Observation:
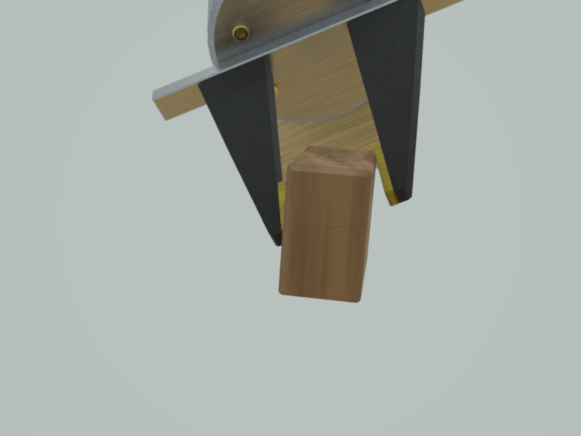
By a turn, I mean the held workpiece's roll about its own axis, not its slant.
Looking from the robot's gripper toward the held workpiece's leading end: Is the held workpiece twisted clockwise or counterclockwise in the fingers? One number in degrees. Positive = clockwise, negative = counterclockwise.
-26

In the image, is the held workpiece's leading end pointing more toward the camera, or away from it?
toward

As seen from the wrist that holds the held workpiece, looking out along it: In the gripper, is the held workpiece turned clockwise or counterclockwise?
counterclockwise
